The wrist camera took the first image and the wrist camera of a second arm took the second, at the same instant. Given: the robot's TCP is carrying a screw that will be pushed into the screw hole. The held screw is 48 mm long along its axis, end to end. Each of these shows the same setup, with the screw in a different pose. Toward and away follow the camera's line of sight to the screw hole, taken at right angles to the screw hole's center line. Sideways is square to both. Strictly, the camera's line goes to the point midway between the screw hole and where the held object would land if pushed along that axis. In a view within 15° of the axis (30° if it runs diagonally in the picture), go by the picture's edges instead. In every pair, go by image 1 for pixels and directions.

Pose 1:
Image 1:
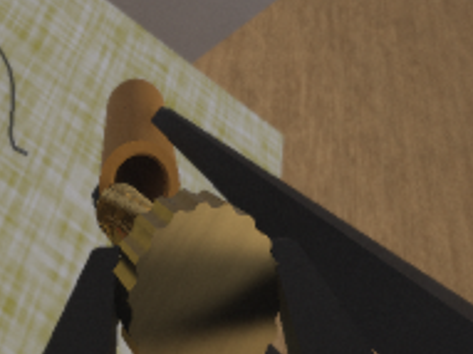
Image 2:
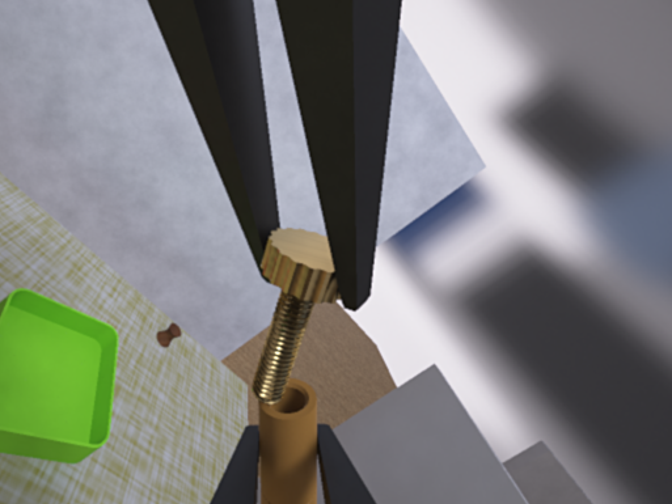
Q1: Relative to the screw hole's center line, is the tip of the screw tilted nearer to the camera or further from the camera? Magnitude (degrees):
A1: further, 7°
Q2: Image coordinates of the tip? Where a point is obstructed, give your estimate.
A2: (118, 209)
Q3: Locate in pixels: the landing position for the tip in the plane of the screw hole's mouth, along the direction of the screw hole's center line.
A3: (118, 206)

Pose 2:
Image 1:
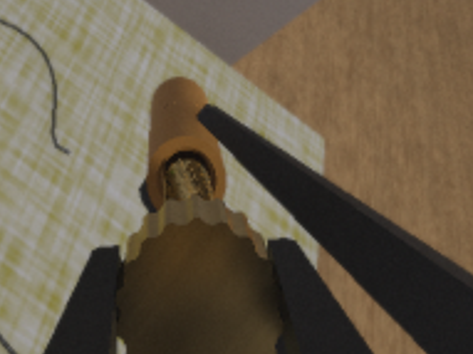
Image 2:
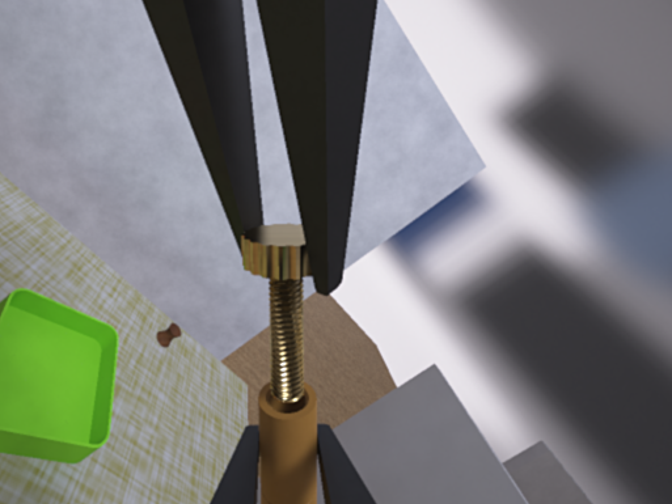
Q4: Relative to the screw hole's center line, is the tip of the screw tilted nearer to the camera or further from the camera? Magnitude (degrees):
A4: 0°
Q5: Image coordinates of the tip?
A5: (186, 182)
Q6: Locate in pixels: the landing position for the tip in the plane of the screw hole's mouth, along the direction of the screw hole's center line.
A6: (186, 179)

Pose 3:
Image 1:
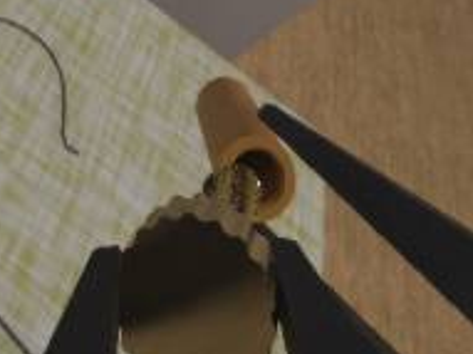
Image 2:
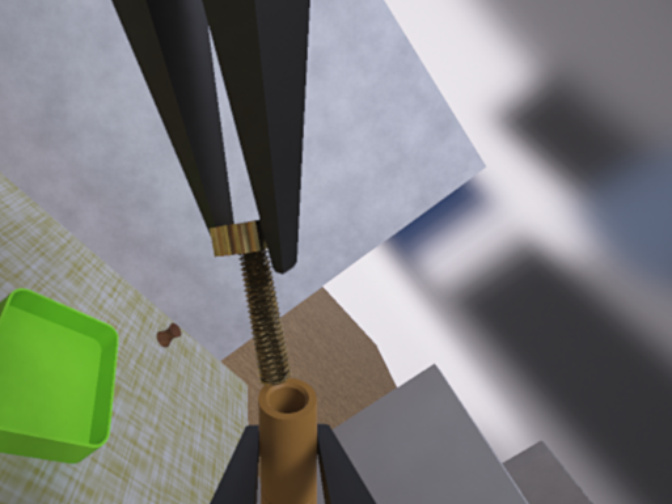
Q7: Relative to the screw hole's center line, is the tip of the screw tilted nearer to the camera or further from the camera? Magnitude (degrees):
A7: further, 7°
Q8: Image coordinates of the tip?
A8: (238, 188)
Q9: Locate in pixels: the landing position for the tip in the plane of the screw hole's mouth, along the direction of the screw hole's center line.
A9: (235, 181)

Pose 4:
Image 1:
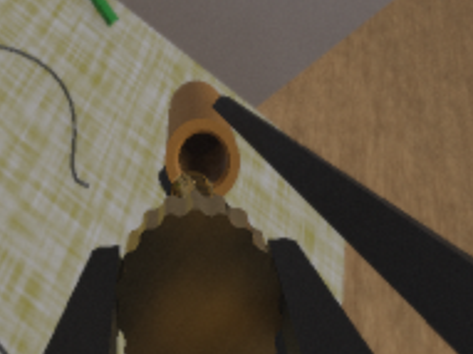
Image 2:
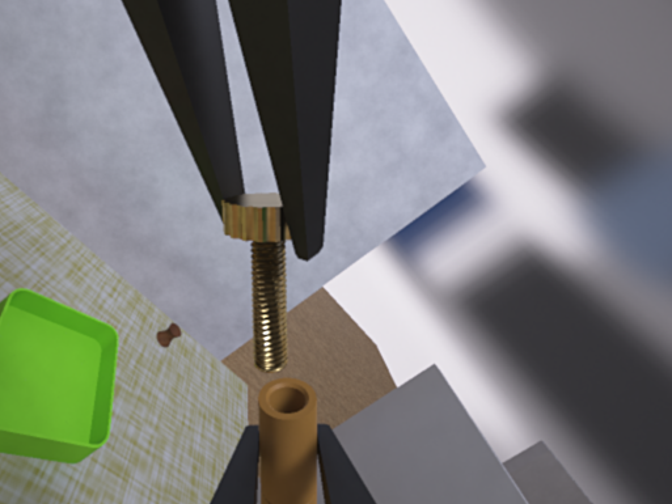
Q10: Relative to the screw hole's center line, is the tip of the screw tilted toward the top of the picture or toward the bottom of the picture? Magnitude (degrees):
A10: 0°
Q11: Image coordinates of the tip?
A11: (192, 196)
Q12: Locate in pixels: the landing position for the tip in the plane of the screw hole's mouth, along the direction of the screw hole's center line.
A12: (191, 179)
